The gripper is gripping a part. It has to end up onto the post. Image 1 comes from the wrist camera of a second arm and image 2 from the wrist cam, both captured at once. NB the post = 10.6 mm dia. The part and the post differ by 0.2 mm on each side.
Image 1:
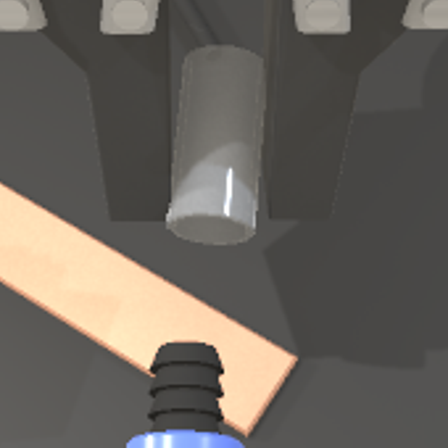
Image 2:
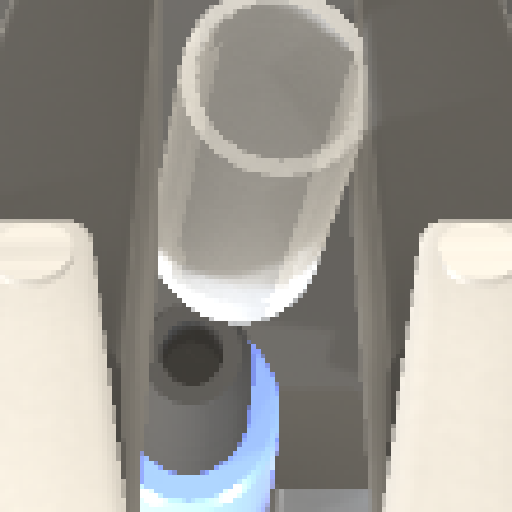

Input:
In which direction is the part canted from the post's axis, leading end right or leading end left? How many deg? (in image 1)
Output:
4° left
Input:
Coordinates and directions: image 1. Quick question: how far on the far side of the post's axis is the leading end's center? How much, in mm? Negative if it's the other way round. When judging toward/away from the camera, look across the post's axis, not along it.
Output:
1.8
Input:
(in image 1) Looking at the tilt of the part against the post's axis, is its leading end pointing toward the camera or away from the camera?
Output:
Away
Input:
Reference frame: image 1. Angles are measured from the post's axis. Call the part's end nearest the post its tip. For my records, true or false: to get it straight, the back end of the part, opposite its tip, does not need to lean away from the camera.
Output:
False
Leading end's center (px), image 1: x=210, y=230
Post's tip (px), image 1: x=187, y=349
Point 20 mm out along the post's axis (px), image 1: x=190, y=218
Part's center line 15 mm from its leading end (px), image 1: x=218, y=138
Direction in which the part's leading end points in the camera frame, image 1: [-0.08, 0.93, -0.35]
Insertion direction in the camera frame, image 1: [-0.01, 0.92, -0.39]
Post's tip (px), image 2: x=192, y=352
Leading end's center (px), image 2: x=235, y=234
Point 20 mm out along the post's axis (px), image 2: x=196, y=251
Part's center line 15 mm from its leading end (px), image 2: x=257, y=155
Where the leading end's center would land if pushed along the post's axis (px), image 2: x=228, y=330
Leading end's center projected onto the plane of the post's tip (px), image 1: x=208, y=353
